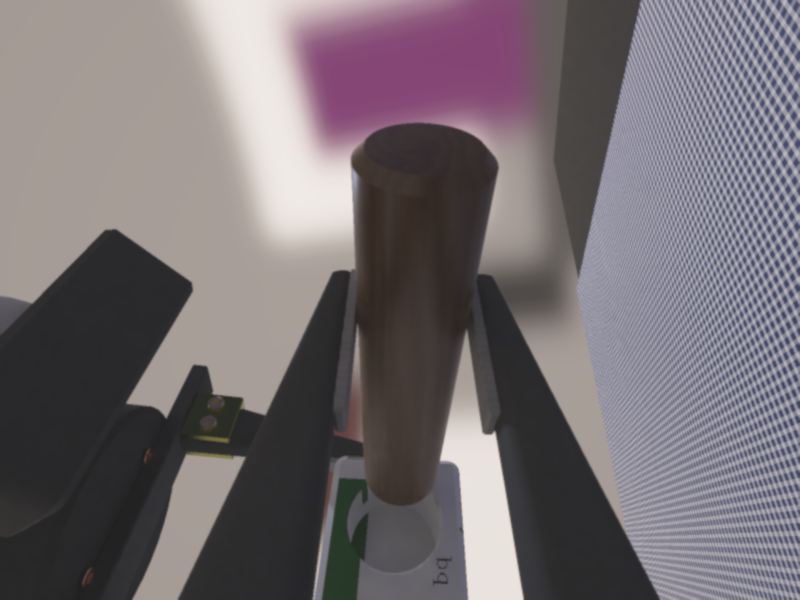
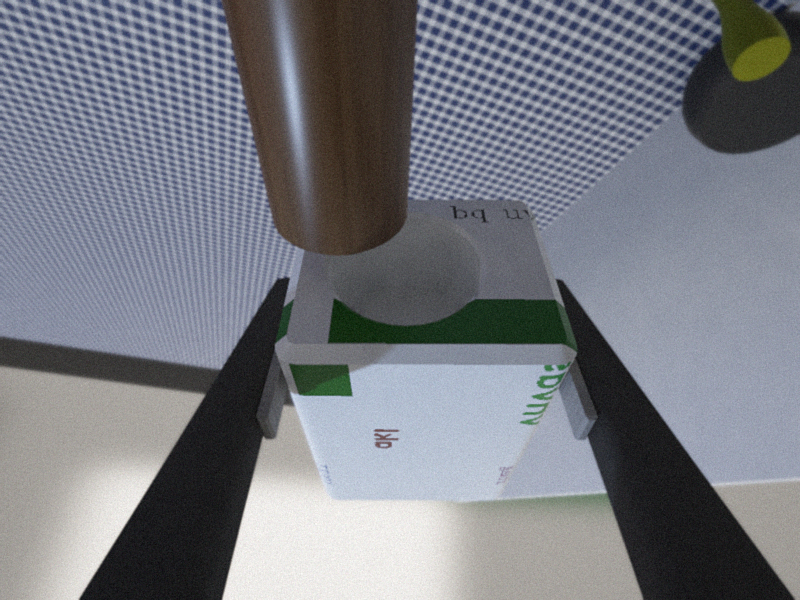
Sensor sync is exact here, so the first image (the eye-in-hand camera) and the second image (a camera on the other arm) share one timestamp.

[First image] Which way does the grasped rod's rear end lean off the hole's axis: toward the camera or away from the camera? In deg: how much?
toward, 1 degree
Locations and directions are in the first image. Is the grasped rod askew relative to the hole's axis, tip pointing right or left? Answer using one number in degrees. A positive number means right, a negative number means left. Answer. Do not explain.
0
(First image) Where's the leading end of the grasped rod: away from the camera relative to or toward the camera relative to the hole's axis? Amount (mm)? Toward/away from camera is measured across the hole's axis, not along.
away, 10.9 mm
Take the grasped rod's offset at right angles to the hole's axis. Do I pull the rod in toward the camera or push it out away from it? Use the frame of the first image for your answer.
Pull it in toward the camera, 10.9 mm.
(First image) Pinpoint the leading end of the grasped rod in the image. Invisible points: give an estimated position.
(400, 471)
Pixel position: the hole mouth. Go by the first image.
(394, 519)
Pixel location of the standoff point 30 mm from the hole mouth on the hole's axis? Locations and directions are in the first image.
(396, 471)
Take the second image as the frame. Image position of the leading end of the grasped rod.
(341, 219)
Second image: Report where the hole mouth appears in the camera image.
(405, 261)
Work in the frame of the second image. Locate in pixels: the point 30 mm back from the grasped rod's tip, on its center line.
(323, 17)
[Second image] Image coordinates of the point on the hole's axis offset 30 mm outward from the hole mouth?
(408, 96)
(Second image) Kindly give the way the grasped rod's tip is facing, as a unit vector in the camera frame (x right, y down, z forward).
[-0.03, 0.67, 0.75]
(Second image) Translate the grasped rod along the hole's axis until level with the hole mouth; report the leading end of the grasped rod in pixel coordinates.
(346, 256)
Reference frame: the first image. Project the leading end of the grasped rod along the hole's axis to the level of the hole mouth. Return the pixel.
(399, 484)
